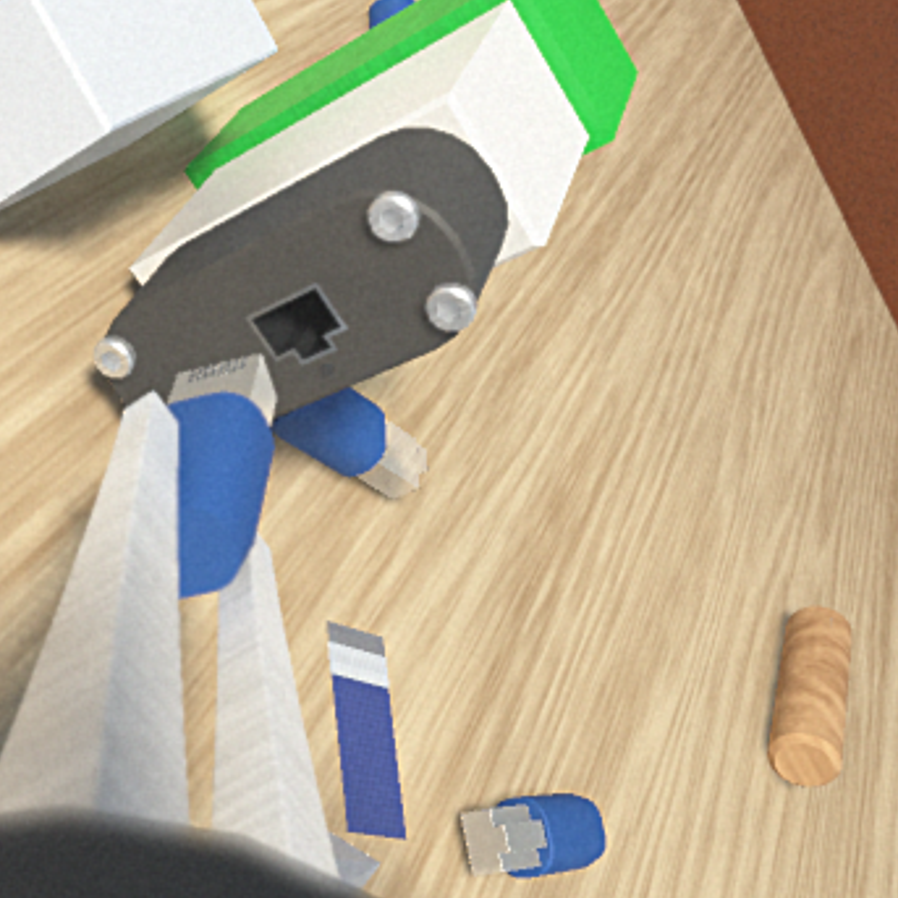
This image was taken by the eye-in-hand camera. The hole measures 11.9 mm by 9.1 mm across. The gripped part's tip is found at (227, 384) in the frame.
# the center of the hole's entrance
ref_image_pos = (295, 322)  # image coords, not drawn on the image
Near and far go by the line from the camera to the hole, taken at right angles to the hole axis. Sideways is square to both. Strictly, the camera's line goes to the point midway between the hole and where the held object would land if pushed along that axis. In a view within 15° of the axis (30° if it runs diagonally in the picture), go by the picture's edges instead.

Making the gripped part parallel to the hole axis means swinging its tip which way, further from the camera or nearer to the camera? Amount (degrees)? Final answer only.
nearer, 12°
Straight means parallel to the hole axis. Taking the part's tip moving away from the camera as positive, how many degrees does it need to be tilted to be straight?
-12°
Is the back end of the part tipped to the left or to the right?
right
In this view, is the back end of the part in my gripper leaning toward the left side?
No
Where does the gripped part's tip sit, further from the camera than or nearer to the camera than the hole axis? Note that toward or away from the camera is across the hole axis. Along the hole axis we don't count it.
nearer
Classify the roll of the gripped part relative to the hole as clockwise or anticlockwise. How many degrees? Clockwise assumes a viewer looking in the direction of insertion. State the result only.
clockwise, 17°
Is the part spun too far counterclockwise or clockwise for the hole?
Clockwise
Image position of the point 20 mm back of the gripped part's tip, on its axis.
(205, 459)
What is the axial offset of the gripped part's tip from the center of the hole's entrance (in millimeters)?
21.7 mm
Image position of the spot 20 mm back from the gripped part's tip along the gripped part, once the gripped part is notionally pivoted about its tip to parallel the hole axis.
(169, 470)
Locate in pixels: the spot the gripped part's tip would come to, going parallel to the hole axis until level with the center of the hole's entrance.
(280, 306)
